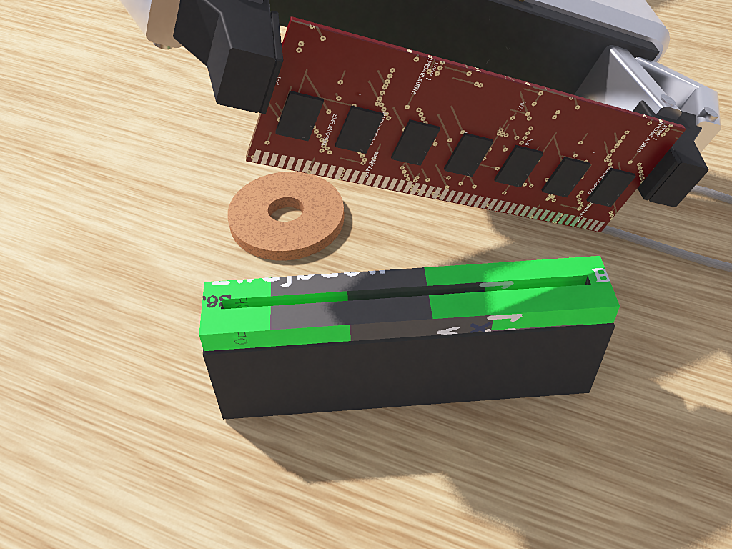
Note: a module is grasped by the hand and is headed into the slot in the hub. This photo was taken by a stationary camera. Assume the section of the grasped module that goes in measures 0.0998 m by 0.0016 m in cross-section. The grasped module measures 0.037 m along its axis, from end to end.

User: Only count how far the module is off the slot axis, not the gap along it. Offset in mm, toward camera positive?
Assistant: -8 mm
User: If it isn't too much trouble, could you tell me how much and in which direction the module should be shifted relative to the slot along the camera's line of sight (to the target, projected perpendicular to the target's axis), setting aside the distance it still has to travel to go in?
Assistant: 8 mm toward the camera
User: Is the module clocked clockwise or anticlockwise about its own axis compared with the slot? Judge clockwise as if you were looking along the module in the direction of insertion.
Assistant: anticlockwise
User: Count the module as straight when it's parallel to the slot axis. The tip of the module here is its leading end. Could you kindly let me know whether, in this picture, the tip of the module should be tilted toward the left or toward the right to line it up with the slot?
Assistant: The tip should be tilted toward the right.
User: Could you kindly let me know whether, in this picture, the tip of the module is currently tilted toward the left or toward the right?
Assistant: The tip is tilted toward the left.
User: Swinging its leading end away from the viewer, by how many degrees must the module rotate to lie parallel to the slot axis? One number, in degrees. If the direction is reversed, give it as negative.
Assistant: 4
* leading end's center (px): (439,198)
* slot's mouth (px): (406,291)
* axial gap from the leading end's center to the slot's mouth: 28 mm
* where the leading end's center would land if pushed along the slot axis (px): (433,271)
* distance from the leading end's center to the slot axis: 11 mm
